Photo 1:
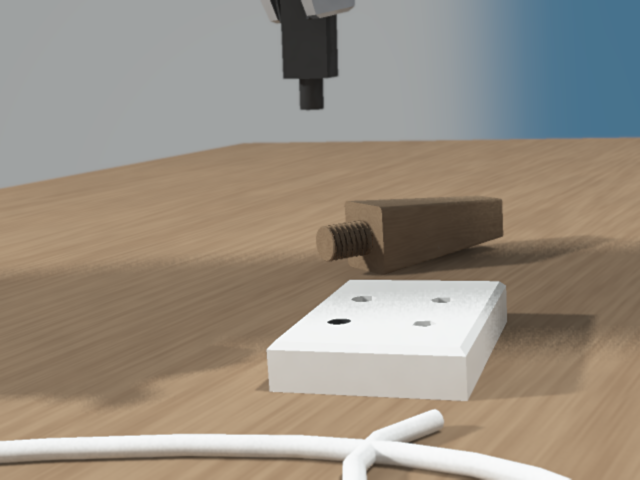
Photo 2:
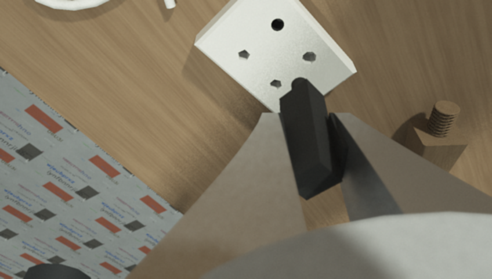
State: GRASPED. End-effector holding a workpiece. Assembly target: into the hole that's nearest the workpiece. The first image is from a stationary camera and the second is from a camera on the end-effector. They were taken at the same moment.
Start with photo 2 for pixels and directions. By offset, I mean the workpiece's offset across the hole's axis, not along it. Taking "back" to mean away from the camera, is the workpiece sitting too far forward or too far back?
too far forward
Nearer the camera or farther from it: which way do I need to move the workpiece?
Farther from it.
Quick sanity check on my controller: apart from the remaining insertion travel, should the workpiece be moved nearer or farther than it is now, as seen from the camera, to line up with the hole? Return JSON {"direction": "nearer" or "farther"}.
{"direction": "farther"}
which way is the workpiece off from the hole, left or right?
right
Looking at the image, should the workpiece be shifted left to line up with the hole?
Yes
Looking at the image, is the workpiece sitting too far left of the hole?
No
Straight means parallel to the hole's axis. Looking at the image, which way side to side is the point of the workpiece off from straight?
Right
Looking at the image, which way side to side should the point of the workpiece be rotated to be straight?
Left
